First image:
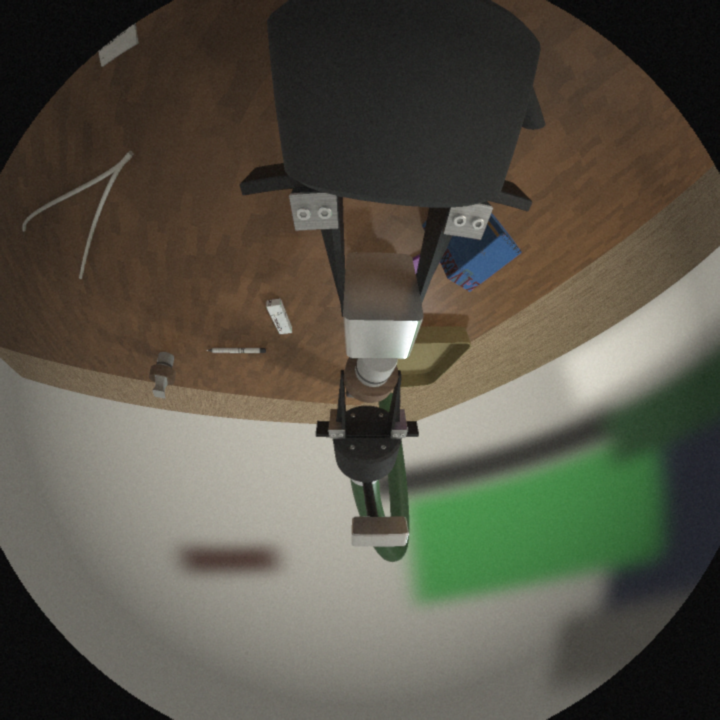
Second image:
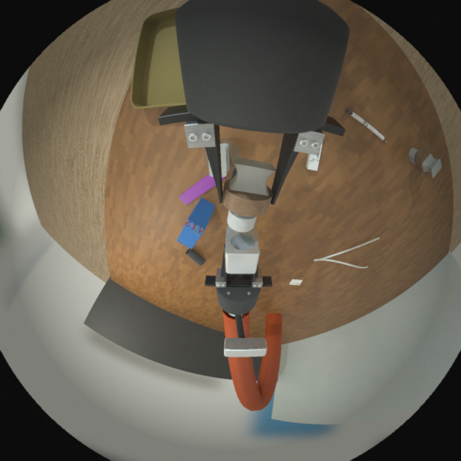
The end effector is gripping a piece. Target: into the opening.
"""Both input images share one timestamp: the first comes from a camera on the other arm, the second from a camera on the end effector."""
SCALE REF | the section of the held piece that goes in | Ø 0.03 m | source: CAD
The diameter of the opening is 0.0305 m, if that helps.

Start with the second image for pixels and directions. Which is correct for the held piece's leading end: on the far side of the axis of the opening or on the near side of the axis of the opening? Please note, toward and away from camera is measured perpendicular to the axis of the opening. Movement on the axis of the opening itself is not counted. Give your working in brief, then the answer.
The second image: tip at (240, 223), opening at (243, 241)
The first image: tip at (379, 355), opening at (375, 330)
Let g be the gap along the axis, d the offset away from the second image's camera, and s the offset to the right in the second image
s ≈ -4.5 mm
In the second image it looks 19.4 mm out along the axis: 0.71 g + 0.7 d + 0.01 s = 19.4
In the first image it looks 18.4 mm out along the axis: 0.57 g - 0.8 d + 0.16 s = 18.4
Solving: g = 29.9 mm, d = -2.6 mm
Final answer: Near side

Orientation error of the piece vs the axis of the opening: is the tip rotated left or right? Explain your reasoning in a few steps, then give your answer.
Tip at (240, 223)
50 mm back along its center line: (250, 182)
If it were straight, that would be at (242, 181)
The difference has a component of 7.7 px right
At about 1.07 px/mm, that's 7.7 / 1.07 = 7.2 mm
Its rear end leans asin(7.2 / 50) = 8° that way, so its tip points left
Final answer: Left
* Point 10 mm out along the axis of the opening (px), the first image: (375, 338)
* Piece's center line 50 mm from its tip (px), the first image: (367, 381)
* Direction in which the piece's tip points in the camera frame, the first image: [0.15, -0.47, -0.87]
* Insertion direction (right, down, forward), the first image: [0.01, -0.47, -0.88]
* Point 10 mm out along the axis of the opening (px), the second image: (243, 235)
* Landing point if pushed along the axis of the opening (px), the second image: (239, 242)
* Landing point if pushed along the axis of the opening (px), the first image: (383, 333)
